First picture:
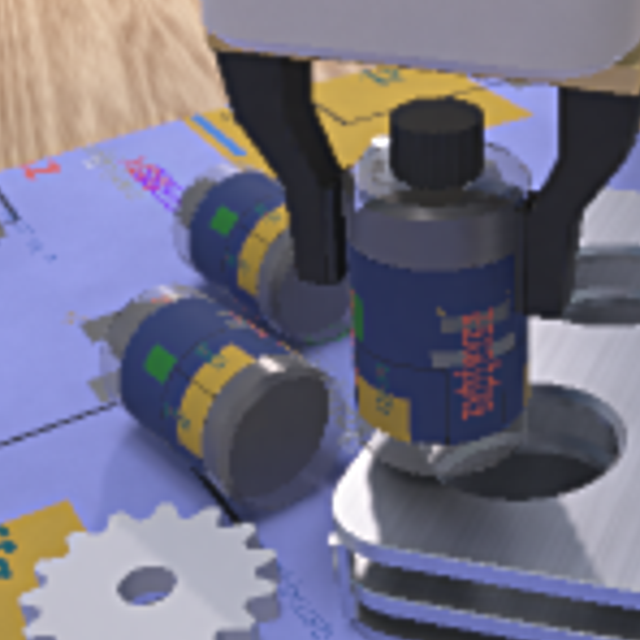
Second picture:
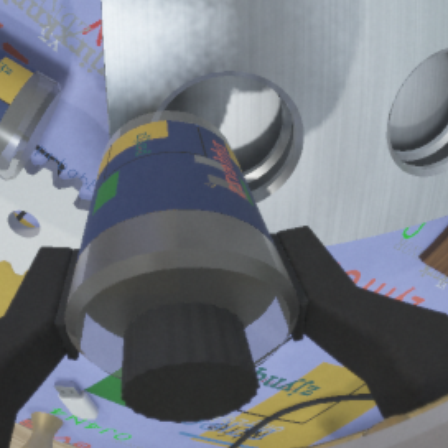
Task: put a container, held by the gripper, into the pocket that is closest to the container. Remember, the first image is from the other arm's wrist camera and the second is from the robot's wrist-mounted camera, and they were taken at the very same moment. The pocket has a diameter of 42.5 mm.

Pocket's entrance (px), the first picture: (523, 438)
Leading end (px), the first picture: (442, 430)
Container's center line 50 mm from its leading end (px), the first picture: (438, 230)
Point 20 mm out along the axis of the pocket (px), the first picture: (519, 361)
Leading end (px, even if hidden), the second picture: (168, 168)
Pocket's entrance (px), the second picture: (226, 146)
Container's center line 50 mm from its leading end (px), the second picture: (179, 285)
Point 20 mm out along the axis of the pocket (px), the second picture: (235, 179)
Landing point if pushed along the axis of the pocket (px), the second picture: (168, 164)
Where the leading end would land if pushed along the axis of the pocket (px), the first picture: (443, 439)

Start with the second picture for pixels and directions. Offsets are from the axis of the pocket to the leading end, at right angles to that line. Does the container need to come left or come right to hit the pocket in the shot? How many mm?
Right, 17.4 mm

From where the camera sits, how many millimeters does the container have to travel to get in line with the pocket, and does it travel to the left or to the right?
17.4 mm, to the right

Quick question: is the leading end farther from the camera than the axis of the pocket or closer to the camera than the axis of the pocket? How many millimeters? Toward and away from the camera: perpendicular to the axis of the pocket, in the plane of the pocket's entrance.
Farther, 3.8 mm

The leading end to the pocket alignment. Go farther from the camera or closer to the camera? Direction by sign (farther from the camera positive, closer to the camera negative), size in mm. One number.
-3.8

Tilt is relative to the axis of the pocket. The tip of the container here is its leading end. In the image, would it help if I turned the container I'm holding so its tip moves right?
Yes
